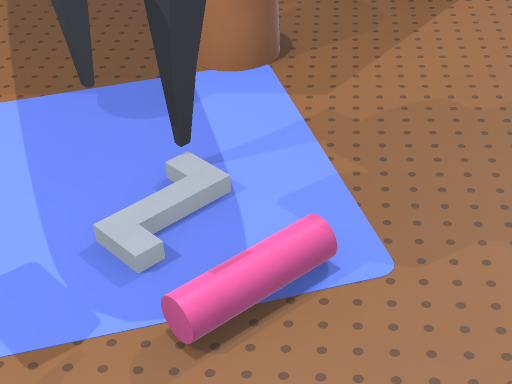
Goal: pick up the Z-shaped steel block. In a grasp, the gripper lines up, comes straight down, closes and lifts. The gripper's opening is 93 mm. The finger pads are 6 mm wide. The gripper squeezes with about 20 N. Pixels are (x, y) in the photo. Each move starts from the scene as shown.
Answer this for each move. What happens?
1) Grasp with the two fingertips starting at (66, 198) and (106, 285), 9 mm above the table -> The fingers miss it, and close on air.
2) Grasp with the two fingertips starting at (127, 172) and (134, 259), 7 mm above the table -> A finger hits the Z-shaped steel block on the way in.
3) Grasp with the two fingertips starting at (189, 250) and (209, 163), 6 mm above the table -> It slips out as the fingers close.
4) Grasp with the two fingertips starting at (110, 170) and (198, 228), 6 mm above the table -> It's held firmly, and lifts cleanly.
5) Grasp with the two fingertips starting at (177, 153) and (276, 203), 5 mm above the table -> It slips out as the fingers close.
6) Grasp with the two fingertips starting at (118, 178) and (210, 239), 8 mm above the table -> It's held firmly, and lifts cleanly.
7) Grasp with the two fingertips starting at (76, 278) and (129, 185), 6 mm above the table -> It slips out as the fingers close.
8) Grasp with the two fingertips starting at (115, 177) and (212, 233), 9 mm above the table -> It's held firmly, and lifts cleanly.
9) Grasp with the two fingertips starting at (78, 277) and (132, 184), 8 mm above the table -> It slips out as the fingers close.
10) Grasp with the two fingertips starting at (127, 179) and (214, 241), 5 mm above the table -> It's held firmly, and lifts cleanly.
